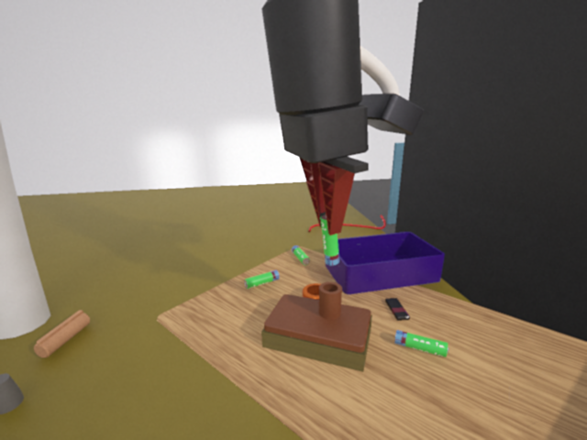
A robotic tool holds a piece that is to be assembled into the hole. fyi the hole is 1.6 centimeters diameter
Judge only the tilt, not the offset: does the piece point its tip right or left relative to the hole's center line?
Right

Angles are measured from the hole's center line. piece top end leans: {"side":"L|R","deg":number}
{"side":"L","deg":6}

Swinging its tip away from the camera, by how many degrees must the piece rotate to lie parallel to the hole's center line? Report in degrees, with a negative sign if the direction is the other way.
-5

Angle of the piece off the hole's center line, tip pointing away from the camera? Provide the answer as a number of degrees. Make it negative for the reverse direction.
5

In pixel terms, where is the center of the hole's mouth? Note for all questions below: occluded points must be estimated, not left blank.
(330, 287)

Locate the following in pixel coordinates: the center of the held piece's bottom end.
(332, 261)

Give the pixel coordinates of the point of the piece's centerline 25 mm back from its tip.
(330, 240)

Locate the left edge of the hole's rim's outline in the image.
(323, 287)

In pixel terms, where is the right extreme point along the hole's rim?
(338, 288)

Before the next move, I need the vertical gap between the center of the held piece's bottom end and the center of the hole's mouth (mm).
30.9 mm

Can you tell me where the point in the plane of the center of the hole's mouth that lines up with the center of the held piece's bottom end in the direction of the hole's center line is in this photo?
(331, 288)

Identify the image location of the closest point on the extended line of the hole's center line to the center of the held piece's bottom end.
(331, 261)
